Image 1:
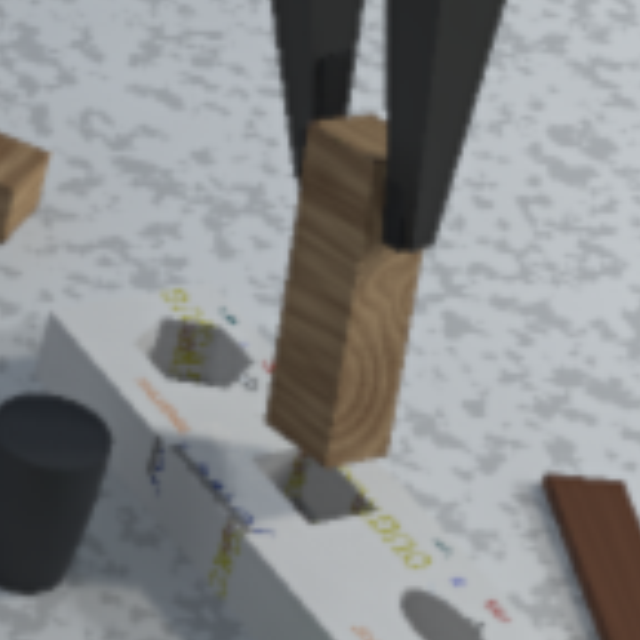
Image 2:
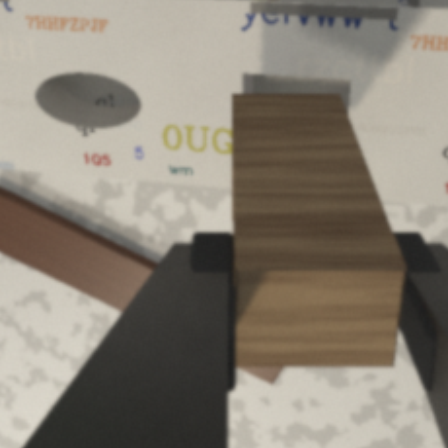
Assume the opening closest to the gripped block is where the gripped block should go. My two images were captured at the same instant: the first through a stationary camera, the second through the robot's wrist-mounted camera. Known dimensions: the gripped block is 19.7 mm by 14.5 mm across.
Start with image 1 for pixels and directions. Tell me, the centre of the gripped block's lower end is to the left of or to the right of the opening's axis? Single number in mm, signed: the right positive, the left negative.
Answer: -0.4
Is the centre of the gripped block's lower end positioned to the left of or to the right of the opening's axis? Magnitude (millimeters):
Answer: 0.4 mm left
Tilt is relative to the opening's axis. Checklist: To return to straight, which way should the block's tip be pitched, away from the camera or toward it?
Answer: The tip should be pitched 8° away from the camera.
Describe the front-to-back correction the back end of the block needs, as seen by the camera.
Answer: Leaning toward the camera
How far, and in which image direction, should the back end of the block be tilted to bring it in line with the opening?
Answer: 8° to the right
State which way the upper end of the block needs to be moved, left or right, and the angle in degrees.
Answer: Right, 8 degrees
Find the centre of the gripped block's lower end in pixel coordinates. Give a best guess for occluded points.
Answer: (325, 440)
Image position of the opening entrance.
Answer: (313, 483)
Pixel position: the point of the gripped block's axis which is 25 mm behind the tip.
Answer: (344, 321)
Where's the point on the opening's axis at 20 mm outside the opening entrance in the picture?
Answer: (340, 401)
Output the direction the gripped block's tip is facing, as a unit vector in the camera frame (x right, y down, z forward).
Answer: [-0.06, 0.88, 0.47]
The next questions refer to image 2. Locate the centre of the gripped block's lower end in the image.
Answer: (284, 130)
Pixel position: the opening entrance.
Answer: (294, 115)
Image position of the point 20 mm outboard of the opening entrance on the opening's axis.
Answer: (281, 154)
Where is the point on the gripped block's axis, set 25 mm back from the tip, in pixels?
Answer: (294, 187)
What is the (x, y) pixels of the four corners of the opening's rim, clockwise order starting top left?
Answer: (242, 73), (351, 79), (345, 156), (241, 148)
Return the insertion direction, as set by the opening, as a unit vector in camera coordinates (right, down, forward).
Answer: [0.19, -0.46, 0.87]
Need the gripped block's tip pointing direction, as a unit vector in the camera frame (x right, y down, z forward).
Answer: [0.00, -0.46, 0.89]
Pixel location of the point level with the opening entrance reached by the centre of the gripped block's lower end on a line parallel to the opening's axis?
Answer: (291, 109)
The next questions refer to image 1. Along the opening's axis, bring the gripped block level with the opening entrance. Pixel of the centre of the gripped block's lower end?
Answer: (310, 486)
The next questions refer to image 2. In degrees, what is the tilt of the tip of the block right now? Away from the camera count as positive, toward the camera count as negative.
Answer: +3°
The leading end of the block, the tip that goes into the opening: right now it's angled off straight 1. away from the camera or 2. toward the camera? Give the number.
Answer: 1
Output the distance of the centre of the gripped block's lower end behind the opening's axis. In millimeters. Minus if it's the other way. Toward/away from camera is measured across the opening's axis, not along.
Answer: -0.9
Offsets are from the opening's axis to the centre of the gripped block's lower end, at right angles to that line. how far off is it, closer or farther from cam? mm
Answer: closer, 0.9 mm
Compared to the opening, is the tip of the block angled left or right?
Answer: Left.
